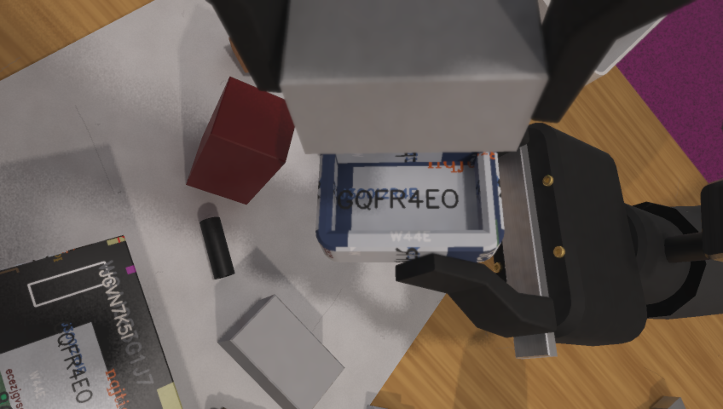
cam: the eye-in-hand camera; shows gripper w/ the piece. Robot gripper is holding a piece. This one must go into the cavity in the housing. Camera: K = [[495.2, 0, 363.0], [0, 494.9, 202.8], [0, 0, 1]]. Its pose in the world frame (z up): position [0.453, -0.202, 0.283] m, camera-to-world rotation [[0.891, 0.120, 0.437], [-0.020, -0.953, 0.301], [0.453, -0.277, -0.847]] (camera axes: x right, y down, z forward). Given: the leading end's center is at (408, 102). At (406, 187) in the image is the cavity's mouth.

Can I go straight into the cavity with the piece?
Yes. It's lined up and straight, so slide it straight in.

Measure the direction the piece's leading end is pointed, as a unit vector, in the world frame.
[0.51, -0.09, -0.86]

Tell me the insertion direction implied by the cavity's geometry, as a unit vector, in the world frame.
[0.51, -0.09, -0.86]

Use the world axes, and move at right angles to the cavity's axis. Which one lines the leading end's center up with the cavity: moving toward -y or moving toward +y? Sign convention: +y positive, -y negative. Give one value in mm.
0.5

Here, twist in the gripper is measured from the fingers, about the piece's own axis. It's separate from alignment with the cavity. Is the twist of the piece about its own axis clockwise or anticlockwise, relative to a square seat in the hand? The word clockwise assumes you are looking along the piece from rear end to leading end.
Anticlockwise

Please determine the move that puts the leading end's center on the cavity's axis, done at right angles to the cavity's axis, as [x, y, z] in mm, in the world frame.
[0.0, 0.5, 0.0]

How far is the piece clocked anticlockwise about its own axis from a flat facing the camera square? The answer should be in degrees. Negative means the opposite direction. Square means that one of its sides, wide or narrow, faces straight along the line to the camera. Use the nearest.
2
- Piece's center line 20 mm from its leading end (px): (409, 54)
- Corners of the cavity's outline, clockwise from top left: (334, 150), (477, 147), (484, 228), (330, 228)
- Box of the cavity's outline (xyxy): [330, 147, 484, 228]
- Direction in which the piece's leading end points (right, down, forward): [0.07, 0.38, 0.92]
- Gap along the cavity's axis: 57.4 mm
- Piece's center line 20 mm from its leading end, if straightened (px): (409, 54)
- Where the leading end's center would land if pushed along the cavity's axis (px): (406, 188)
